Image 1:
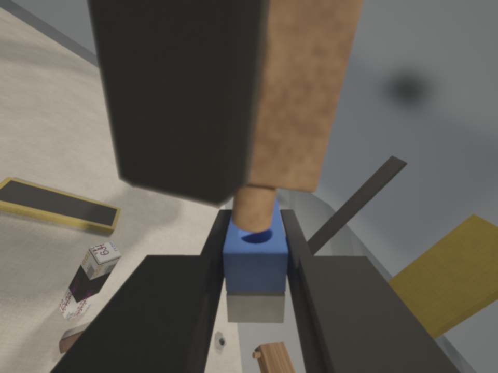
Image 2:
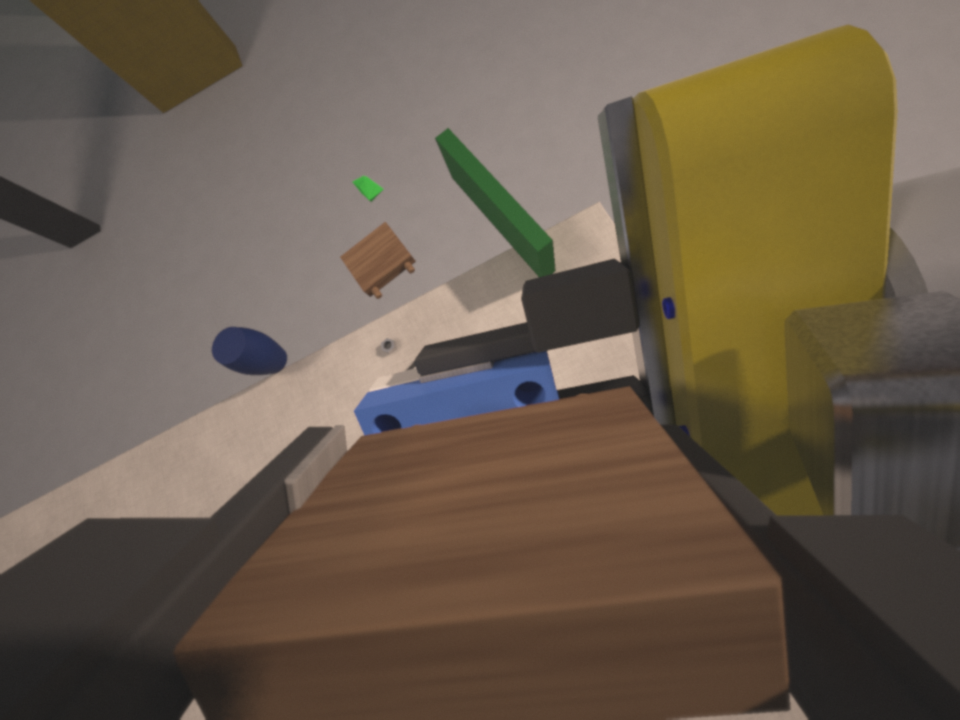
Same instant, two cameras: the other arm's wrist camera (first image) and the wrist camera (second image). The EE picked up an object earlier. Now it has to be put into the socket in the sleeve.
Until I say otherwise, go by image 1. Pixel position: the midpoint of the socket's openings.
(256, 199)
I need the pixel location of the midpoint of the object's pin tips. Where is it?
(255, 184)
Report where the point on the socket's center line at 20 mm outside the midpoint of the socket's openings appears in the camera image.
(256, 141)
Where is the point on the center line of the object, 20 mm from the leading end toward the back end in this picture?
(266, 107)
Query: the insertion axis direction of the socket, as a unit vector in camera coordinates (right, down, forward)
[0.01, 0.94, 0.35]
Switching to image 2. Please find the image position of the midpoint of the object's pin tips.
(499, 422)
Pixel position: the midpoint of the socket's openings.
(456, 412)
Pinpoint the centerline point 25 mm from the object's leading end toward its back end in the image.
(491, 476)
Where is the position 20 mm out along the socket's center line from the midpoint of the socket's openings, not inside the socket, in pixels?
(444, 455)
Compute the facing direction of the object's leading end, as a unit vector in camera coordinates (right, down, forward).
[0.09, -0.24, 0.97]
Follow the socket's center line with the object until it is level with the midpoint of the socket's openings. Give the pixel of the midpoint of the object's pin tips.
(500, 402)
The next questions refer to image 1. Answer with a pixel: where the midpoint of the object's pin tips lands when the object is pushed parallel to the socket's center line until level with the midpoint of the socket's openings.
(255, 217)
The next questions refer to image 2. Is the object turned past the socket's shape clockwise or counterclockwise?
clockwise
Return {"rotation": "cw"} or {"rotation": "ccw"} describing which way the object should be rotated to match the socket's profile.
{"rotation": "ccw"}
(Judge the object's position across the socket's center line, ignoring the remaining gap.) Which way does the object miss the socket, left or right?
right
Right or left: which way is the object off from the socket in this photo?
It's off to the right.
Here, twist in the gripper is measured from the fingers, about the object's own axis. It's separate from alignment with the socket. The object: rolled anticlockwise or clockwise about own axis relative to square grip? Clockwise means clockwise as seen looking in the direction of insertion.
anticlockwise
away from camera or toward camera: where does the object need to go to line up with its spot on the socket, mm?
away from camera, 5 mm
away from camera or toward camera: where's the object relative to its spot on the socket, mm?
toward camera, 5 mm
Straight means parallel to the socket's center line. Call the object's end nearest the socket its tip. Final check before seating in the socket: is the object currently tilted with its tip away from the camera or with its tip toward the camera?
It is tilted with its tip 6.9° away from the camera.
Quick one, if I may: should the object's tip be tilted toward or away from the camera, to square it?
Toward
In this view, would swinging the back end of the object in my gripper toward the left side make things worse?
Yes
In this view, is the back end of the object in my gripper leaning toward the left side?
Yes
